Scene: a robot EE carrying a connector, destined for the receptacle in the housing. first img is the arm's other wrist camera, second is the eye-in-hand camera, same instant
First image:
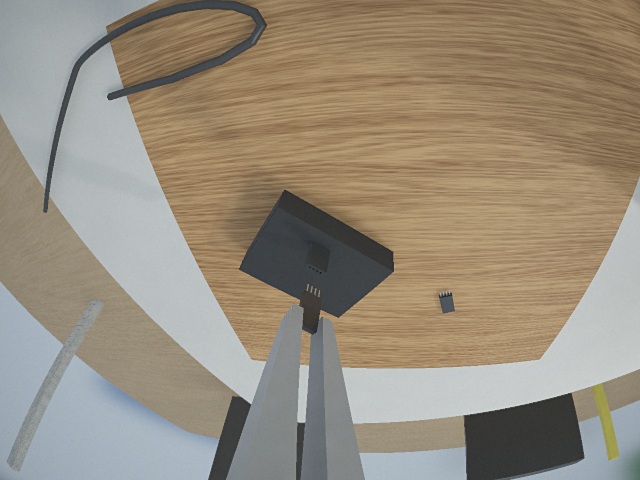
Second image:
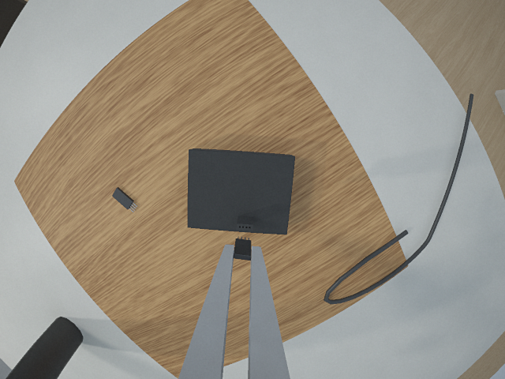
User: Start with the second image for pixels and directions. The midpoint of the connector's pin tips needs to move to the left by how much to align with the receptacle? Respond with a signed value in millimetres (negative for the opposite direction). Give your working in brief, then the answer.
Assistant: Tip at [243, 237], receptacle at [244, 227]
Gap along the axis ≈ 15.1 mm
Pushed straight in, it lands at [244, 230]
Its miss has a component of 0.4 px to the left
Scale that way ≈ 1.28 px/mm
Offset = 0.4 / 1.28 = 0.3 mm
Answer: -0.3
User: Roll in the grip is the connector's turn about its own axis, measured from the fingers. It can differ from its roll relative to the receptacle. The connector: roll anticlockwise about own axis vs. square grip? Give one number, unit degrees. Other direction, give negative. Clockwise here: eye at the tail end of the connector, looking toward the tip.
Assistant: -4
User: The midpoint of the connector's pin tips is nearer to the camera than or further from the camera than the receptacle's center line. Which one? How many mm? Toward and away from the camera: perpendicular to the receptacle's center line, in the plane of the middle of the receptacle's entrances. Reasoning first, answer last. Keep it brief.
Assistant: The second image: tip at [243, 237], receptacle at [244, 227]
The first image: tip at [313, 287], receptacle at [315, 270]
Let g be the gap along the axis, d the offset away from the second image's camera, and s the offset to the right in the second image
s ≈ -0.3 mm
In the second image it looks 7.6 mm out along the axis: 0.36 g + 0.93 d = 7.6
In the first image it looks 9.6 mm out along the axis: 0.73 g - 0.63 d - 0.27 s = 9.6
Solving: g = 15.1 mm, d = 2.3 mm
Answer: Further, 2.3 mm
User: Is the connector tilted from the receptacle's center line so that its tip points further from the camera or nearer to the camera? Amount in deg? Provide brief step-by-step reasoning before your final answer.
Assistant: Tip at [243, 237]
20 mm back along its center line: [242, 250]
If it were straight, that would be at [242, 249]
The difference has a component of 1.2 px further from the camera
At about 1.36 px/mm, that's 1.2 / 1.36 = 0.9 mm
Its tail end leans asin(0.9 / 20) = 3° that way, so its tip points nearer to the camera
Answer: Nearer, 3 degrees
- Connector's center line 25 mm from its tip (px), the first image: [306, 323]
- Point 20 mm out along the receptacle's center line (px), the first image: [309, 296]
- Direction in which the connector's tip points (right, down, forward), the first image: [0.13, -0.61, 0.78]
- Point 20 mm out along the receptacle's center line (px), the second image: [243, 237]
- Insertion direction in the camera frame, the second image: [0.00, -0.21, 0.98]
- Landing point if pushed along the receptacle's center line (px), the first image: [317, 268]
